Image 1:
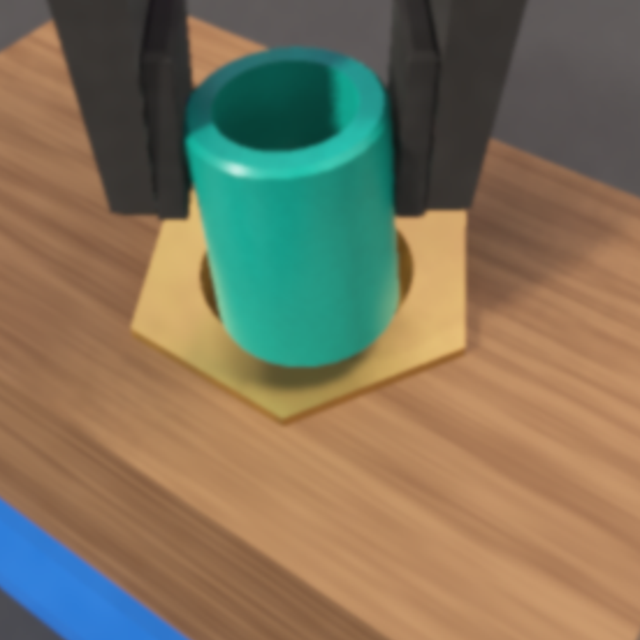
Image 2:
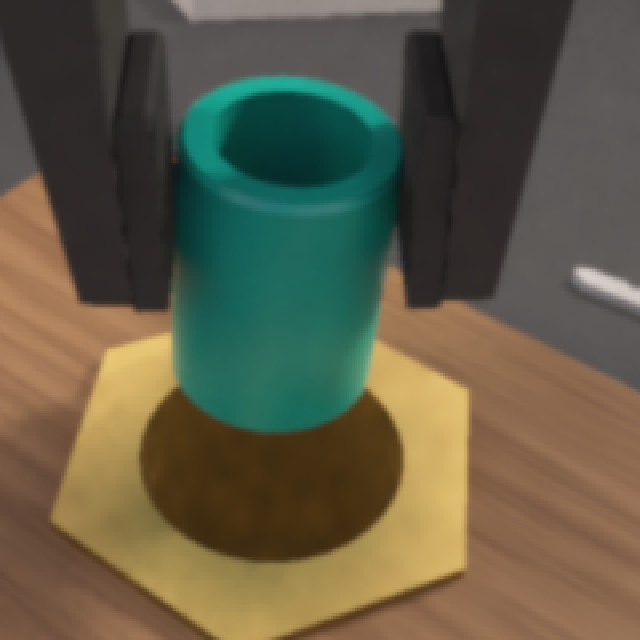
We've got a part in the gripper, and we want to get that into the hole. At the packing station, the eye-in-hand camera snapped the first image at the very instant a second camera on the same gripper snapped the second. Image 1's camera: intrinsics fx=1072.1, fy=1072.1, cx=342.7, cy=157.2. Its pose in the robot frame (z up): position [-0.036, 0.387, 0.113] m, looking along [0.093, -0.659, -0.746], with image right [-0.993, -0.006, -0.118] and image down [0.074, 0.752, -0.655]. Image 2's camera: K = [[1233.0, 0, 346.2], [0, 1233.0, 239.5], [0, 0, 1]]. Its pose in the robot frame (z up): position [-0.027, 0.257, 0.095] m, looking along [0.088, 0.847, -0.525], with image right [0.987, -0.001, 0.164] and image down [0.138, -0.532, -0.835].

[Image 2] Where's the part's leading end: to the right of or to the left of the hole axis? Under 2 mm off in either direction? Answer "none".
none
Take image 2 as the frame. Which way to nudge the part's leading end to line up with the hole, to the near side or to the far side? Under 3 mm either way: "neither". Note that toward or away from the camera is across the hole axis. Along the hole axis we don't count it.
near side
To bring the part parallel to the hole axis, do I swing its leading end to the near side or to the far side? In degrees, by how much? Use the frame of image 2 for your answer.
far side, 0.1 deg
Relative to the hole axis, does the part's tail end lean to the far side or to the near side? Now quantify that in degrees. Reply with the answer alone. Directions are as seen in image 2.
far side, 0.1 deg
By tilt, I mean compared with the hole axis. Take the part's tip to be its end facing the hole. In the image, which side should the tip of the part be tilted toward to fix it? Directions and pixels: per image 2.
Right
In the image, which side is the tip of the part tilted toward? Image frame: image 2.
Left
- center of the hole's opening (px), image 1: (306, 266)
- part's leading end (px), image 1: (308, 294)
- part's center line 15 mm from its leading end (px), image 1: (292, 165)
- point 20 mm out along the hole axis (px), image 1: (296, 97)
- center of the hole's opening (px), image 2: (272, 451)
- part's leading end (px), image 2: (271, 355)
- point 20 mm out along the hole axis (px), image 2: (280, 253)
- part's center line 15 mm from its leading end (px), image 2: (286, 206)
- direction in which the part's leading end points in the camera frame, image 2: [-0.11, 0.76, 0.64]
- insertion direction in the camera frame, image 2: [-0.07, 0.76, 0.65]
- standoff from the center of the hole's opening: 3 mm
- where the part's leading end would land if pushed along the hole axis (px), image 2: (270, 385)
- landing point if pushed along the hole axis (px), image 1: (310, 321)
